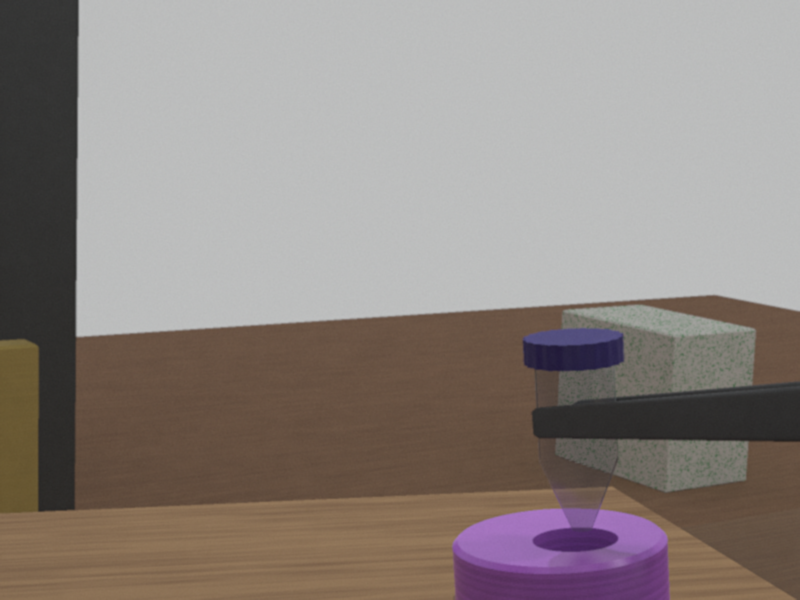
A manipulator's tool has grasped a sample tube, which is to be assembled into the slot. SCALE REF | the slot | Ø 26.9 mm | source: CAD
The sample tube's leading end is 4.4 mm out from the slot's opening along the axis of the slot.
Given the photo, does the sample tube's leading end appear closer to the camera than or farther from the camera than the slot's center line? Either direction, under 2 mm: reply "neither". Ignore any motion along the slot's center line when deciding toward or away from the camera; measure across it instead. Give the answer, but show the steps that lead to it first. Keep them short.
Leading end at (582, 529), slot at (575, 539)
Gap along the axis ≈ 4.4 mm
Pushed straight in, it lands at (582, 542)
Its miss has a component of 3.8 px closer to the camera
Scale that way ≈ 0.92 px/mm
Offset = 3.8 / 0.92 = 4.1 mm
=> closer
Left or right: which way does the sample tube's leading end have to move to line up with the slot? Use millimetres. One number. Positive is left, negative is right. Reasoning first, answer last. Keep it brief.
Leading end at (582, 529), slot at (575, 539)
Gap along the axis ≈ 4.4 mm
Pushed straight in, it lands at (582, 542)
Its miss has a component of 7.3 px right
Scale that way ≈ 3.23 px/mm
Offset = 7.3 / 3.23 = 2.3 mm
=> 2.3
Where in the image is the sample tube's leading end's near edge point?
(582, 531)
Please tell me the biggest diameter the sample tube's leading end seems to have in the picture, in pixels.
20
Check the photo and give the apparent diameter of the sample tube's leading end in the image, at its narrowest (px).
5
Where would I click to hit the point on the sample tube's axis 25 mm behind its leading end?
(578, 450)
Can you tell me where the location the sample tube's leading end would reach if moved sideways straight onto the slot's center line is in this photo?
(574, 525)
